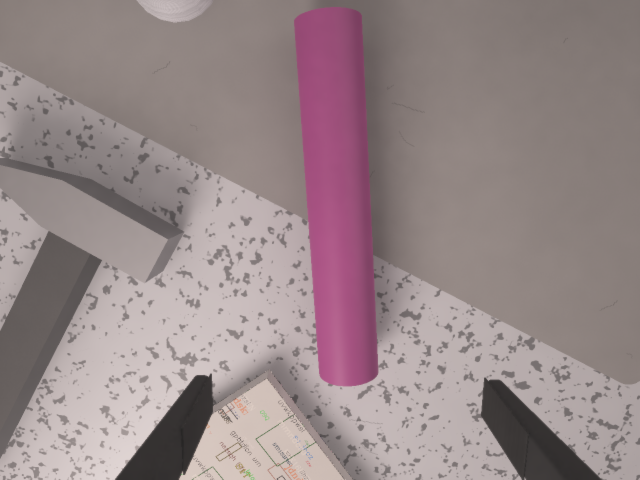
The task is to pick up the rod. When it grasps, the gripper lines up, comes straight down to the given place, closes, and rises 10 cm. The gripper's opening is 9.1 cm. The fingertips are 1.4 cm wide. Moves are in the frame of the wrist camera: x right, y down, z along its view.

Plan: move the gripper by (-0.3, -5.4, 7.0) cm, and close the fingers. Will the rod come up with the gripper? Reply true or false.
true

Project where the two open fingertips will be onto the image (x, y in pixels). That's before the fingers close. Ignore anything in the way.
(241, 234) and (422, 237)

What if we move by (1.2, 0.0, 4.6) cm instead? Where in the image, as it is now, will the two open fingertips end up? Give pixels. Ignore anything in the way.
(265, 355) and (469, 358)
